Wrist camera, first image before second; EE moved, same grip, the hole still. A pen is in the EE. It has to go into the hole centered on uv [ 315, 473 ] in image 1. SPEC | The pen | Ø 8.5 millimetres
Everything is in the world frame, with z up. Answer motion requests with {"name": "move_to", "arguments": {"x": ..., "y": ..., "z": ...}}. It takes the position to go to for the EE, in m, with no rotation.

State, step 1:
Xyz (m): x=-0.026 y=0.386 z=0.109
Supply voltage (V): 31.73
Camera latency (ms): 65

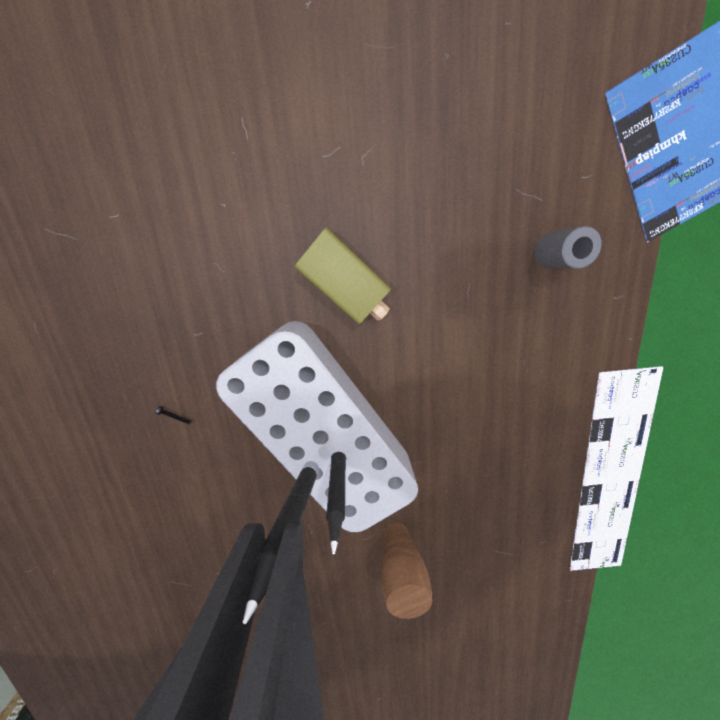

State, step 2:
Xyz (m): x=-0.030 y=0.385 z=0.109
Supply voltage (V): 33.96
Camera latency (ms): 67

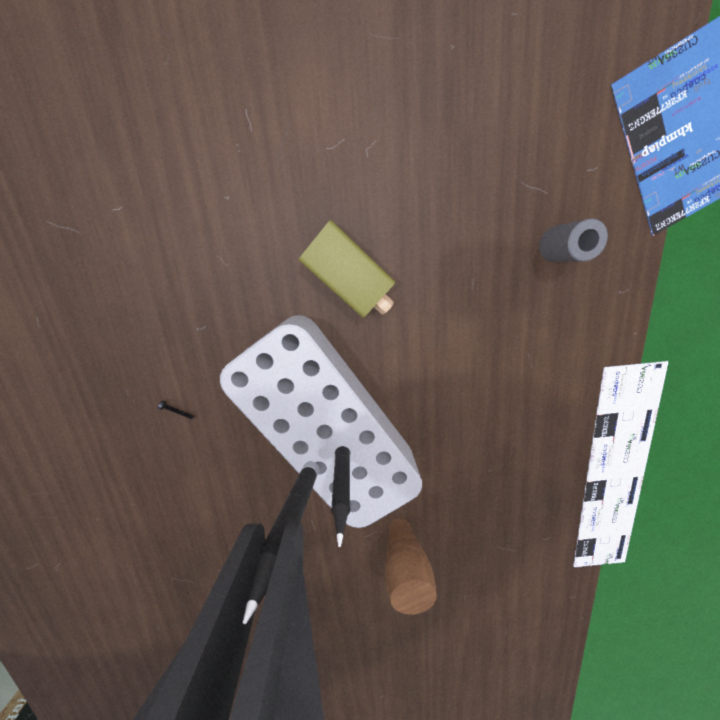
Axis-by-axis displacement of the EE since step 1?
x=-0.004 y=-0.001 z=0.000
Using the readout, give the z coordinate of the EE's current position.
0.109 m
